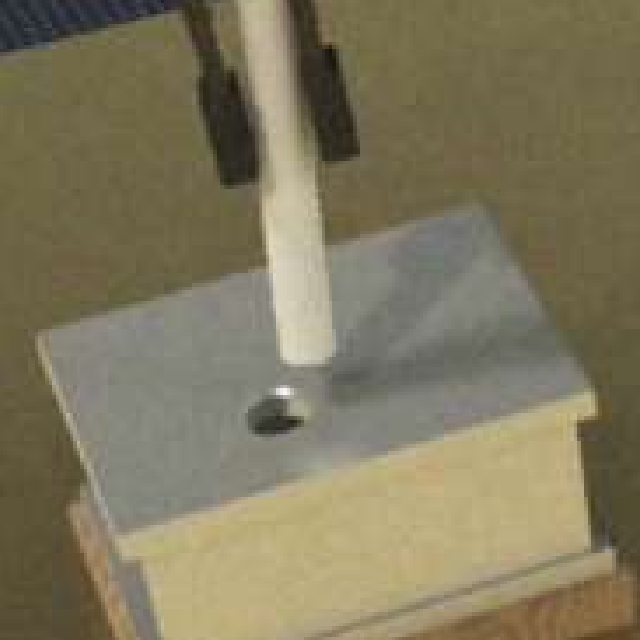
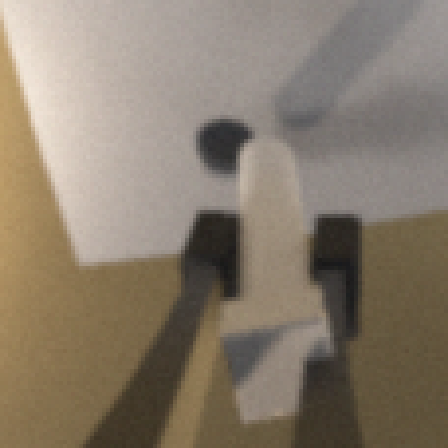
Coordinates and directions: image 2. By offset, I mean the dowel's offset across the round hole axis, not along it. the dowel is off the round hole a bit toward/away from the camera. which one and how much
toward, 3.5 mm
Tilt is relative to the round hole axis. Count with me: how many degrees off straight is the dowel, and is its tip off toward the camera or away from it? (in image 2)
11 degrees, away from the camera.
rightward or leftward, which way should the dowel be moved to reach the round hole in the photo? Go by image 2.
leftward
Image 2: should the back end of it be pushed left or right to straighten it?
left
